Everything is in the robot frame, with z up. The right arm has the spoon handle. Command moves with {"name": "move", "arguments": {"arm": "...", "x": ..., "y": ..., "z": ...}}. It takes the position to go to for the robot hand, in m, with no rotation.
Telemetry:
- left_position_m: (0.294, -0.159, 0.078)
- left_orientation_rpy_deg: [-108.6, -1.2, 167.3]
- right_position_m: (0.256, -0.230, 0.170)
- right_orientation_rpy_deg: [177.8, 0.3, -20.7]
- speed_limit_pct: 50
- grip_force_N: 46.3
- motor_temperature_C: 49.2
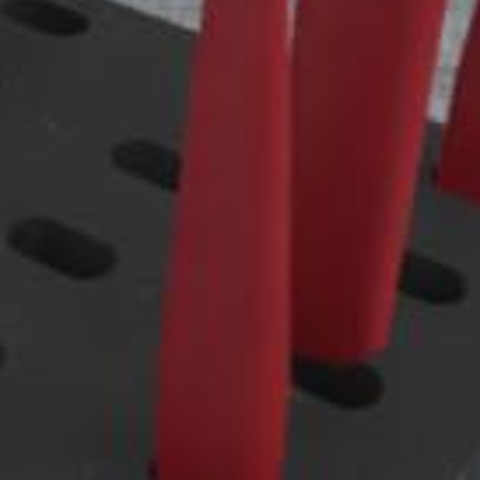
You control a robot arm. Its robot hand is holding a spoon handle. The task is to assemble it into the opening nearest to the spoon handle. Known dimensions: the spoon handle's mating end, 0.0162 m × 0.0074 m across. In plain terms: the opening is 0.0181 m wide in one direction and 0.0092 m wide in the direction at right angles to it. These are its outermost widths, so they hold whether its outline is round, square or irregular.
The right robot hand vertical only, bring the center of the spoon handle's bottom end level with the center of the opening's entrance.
{"name": "move", "arguments": {"arm": "right", "x": 0.256, "y": -0.230, "z": 0.164}}
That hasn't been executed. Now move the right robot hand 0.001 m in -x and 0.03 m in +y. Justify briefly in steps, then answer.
Now at (0.256, -0.230, 0.170)
Move by (-0.001, 0.030, 0.000)
x: 0.256 - 0.001 = 0.255
y: -0.230 + 0.030 = -0.200
z: 0.170 + 0.000 = 0.170
Answer: {"name": "move", "arguments": {"arm": "right", "x": 0.255, "y": -0.200, "z": 0.170}}
